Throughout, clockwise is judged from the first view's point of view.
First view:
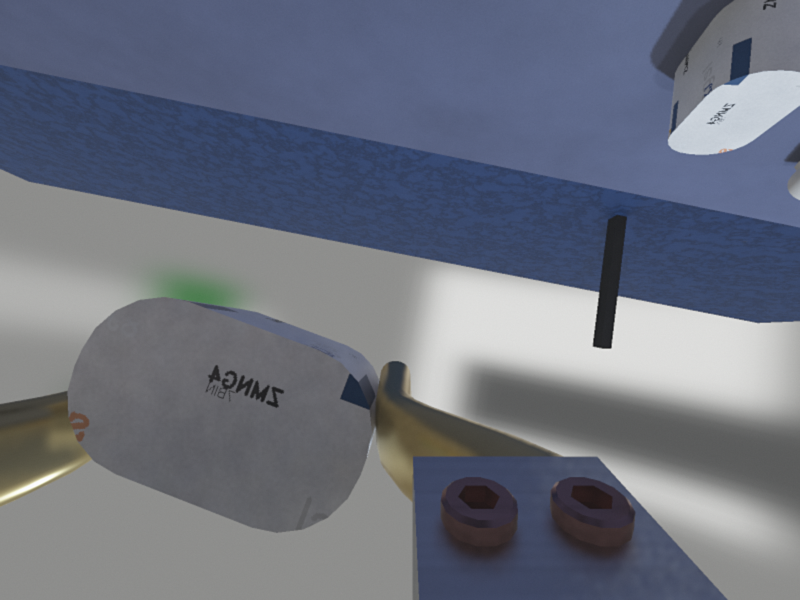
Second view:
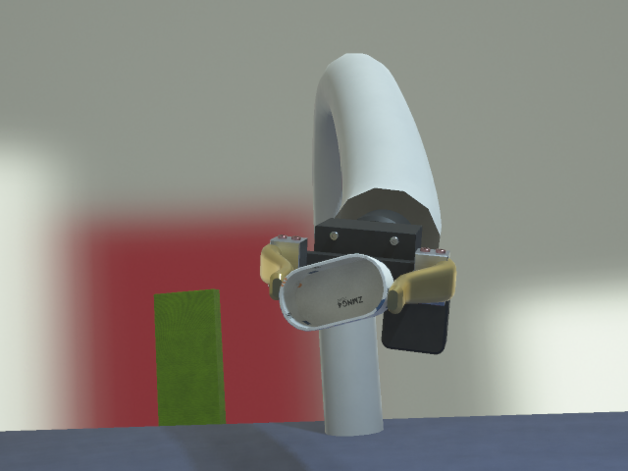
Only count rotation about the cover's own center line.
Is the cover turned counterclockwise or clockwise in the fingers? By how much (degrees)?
clockwise, 20.1 degrees
